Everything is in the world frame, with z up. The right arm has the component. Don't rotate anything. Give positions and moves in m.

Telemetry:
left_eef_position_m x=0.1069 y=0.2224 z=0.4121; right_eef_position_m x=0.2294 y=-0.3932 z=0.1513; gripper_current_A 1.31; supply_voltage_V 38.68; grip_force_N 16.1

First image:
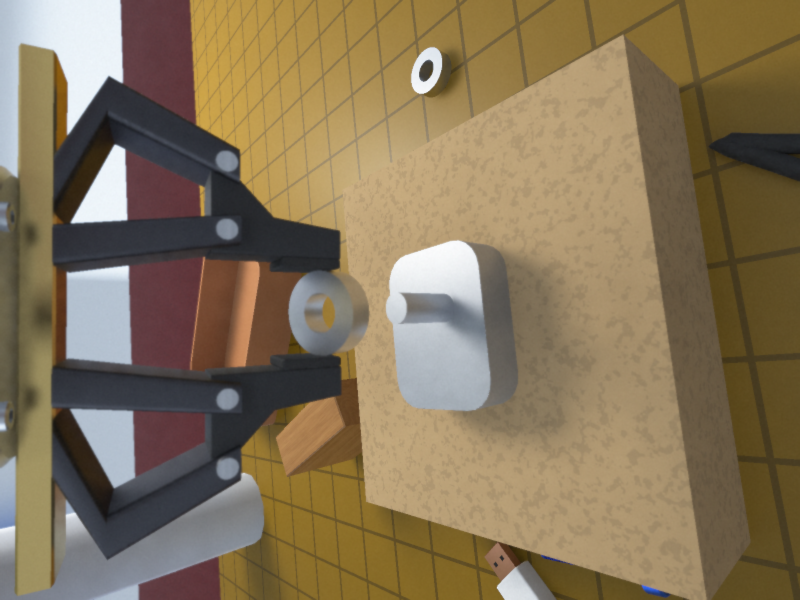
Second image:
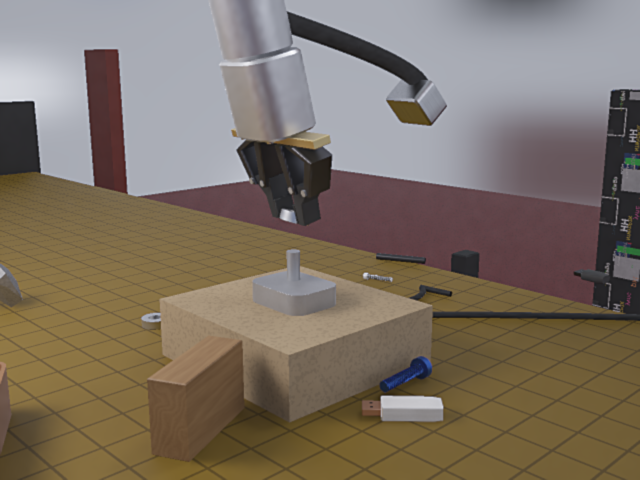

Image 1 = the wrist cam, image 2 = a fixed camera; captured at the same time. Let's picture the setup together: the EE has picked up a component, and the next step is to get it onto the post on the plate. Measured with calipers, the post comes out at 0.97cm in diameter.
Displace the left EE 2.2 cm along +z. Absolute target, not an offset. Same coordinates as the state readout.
x=0.1069 y=0.2224 z=0.4341
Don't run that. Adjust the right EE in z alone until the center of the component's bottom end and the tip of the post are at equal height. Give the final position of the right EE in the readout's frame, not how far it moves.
x=0.2294 y=-0.3932 z=0.1293
